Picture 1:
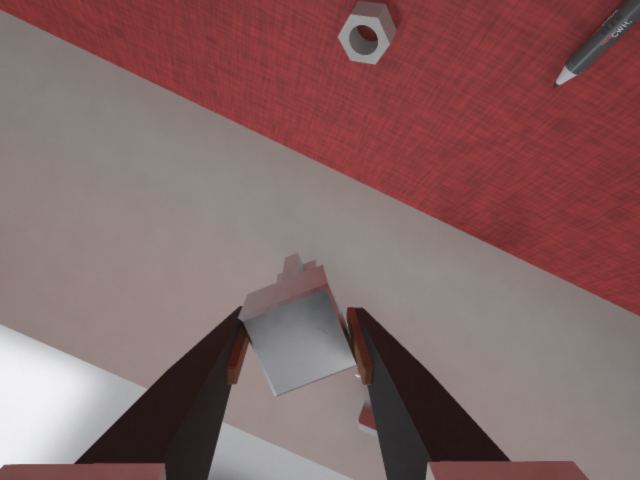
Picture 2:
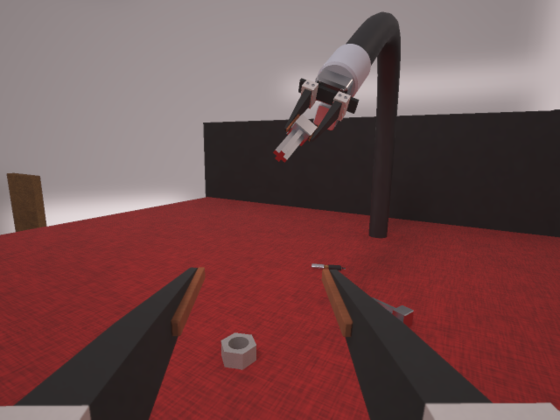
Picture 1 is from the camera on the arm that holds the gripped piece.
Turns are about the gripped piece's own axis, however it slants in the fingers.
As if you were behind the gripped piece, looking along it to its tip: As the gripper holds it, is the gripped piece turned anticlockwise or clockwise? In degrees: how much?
Anticlockwise, 23°

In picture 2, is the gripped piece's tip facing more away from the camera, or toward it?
Toward

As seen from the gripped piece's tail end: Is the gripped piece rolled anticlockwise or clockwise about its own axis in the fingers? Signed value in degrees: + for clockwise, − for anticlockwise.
-23
